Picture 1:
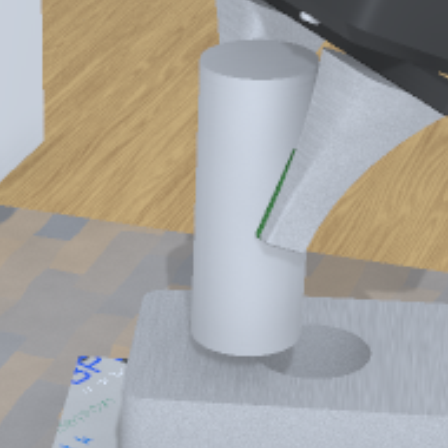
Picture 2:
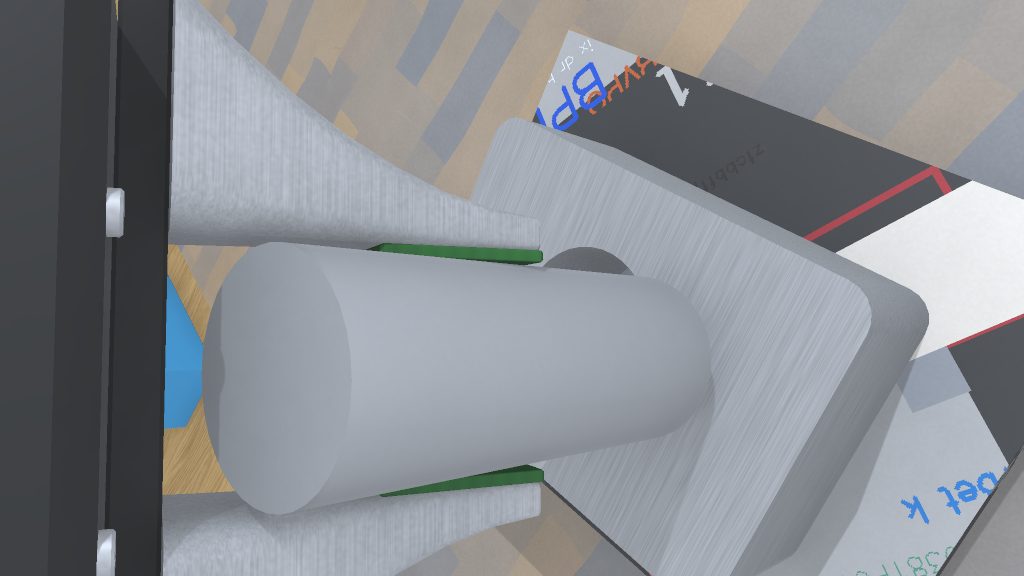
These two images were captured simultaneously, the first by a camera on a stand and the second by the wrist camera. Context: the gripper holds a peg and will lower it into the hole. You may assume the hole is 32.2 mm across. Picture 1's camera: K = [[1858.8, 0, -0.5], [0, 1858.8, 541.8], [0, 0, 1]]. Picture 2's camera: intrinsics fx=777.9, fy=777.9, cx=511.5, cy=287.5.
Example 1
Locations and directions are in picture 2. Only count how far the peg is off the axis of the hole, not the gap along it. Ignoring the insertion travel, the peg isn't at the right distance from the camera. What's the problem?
It's too close to the camera.

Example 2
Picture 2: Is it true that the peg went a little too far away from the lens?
No

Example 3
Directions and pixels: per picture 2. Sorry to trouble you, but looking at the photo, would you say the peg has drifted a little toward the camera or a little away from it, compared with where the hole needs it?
toward

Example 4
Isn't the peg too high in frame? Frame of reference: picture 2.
No
